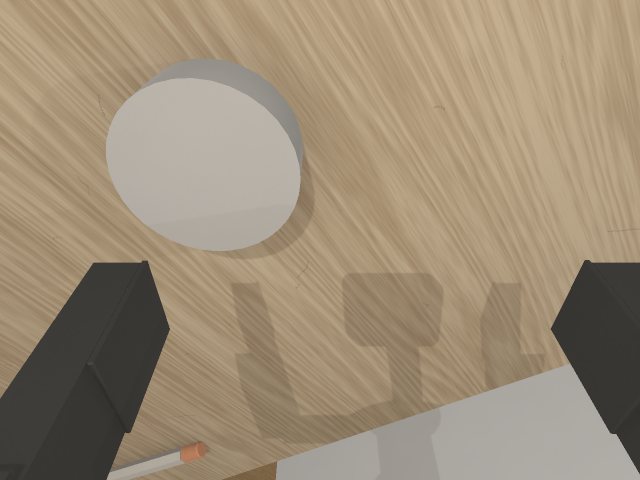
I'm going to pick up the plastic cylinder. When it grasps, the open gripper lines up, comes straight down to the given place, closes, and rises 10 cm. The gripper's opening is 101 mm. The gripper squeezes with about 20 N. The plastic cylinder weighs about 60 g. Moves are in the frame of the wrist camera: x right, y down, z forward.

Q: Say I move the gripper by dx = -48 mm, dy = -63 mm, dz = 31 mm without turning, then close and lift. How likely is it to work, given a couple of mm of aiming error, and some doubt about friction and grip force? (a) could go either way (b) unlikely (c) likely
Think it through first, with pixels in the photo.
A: Open fingertips: (50, 90) and (360, 89)
Their height above the table: 6 mm
Way in: clear.
The fingers overlap it by 17 mm from their tips.
Width at the pads: 57 mm
Once gripped, the pads press on it about 20° from head-on.
Weight: about 60 g
Center of mass: (212, 161), 22 mm horizontally from the middle of where it's gripped
The pads can hold that.
Answer: c
